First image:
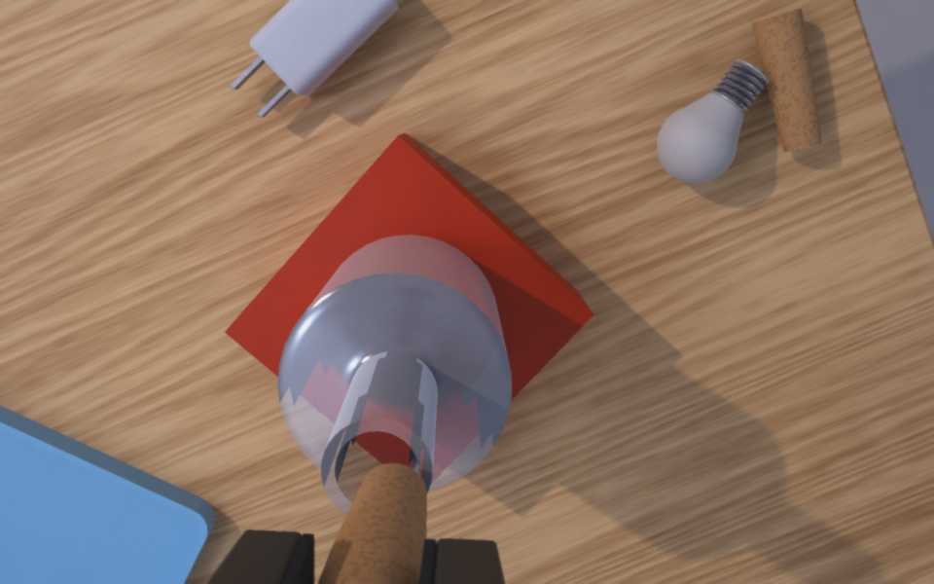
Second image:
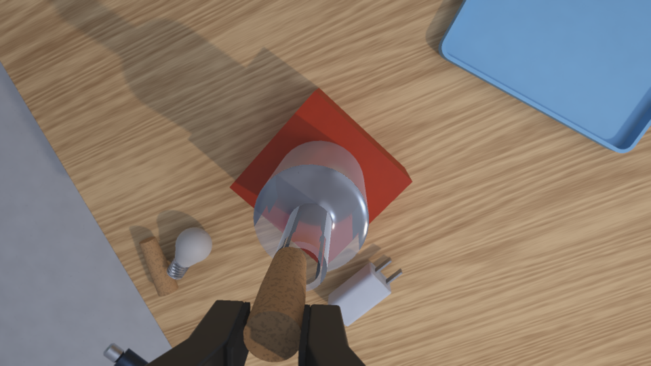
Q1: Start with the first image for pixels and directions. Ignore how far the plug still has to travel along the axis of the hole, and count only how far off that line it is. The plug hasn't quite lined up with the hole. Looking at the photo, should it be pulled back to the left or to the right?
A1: It should be pulled back to the left.
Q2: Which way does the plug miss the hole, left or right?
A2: right
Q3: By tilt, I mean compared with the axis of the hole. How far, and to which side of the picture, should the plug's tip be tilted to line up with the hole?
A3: 2° to the left
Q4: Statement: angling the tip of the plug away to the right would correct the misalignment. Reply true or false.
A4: false
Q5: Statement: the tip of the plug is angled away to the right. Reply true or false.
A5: true
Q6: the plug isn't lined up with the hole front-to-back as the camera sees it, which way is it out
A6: back, away from the camera
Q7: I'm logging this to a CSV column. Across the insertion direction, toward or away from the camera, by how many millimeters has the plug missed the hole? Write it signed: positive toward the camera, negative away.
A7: -3
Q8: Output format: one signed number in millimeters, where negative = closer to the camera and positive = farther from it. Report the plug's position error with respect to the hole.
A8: 3
